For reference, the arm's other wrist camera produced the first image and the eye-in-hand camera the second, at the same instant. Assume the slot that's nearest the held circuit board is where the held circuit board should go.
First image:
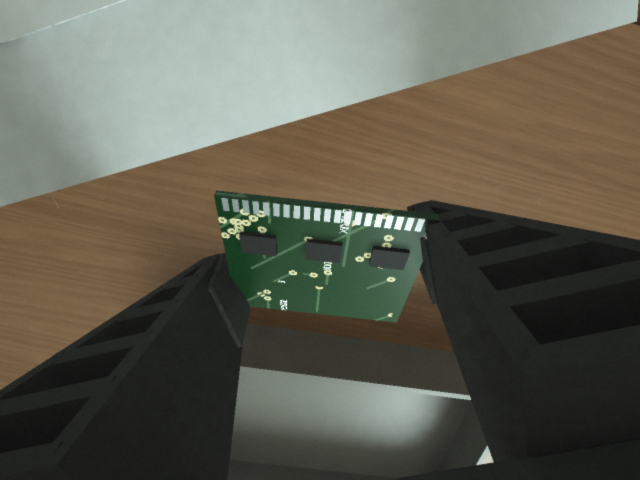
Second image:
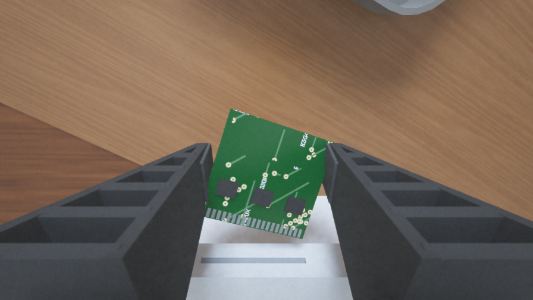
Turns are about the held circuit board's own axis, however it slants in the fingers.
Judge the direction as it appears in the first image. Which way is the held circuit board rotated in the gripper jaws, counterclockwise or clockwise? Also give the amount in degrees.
clockwise, 12°
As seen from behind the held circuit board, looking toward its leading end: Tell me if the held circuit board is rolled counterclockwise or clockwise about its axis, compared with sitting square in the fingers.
counterclockwise
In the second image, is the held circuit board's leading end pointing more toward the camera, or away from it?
away
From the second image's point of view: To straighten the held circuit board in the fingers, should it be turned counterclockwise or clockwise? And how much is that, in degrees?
clockwise, 12°
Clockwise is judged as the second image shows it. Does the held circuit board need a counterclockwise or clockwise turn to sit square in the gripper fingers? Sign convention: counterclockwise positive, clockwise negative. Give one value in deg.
-12
